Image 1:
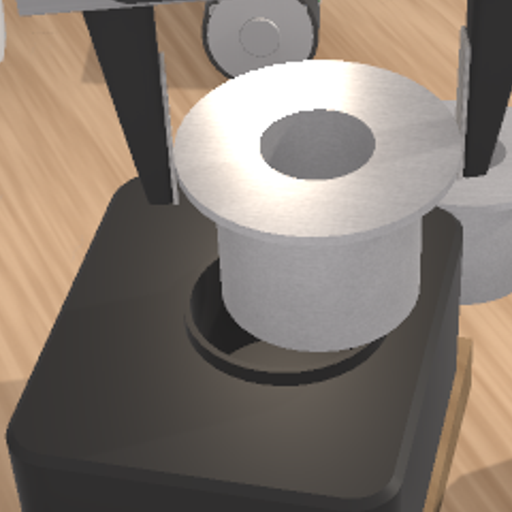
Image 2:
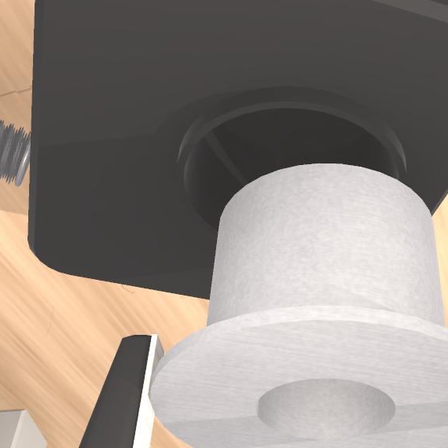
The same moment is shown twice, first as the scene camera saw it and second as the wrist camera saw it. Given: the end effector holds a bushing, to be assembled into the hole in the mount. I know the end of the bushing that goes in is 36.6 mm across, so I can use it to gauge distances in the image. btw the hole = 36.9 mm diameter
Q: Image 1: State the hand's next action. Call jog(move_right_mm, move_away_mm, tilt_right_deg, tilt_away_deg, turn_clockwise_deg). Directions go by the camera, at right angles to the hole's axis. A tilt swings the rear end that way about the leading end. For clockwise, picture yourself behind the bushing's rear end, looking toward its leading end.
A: jog(-6.3, 4.0, 0, 0, 0)

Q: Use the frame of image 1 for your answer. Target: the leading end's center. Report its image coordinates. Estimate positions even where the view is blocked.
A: (320, 283)

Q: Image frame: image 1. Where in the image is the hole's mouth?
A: (287, 299)

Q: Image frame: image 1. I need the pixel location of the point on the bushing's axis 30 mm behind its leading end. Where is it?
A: (317, 150)

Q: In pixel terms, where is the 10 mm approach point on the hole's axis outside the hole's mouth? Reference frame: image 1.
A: (285, 259)

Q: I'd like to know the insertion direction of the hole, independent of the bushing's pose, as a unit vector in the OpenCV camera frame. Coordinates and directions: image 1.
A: [0.04, 0.66, 0.75]

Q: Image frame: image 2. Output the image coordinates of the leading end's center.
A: (326, 237)

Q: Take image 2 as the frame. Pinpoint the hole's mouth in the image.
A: (292, 188)

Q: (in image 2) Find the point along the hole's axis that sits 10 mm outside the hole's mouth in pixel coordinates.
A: (289, 234)

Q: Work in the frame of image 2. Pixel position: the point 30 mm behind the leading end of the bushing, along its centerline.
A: (325, 401)

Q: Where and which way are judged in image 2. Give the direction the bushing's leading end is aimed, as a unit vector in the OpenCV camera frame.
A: [0.00, -0.77, 0.64]

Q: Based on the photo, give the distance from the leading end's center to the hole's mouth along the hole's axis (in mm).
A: 7.2 mm

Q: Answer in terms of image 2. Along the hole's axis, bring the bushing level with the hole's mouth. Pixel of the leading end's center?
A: (326, 205)

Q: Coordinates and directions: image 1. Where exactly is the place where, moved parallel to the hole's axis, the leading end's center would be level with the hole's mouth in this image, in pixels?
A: (321, 312)
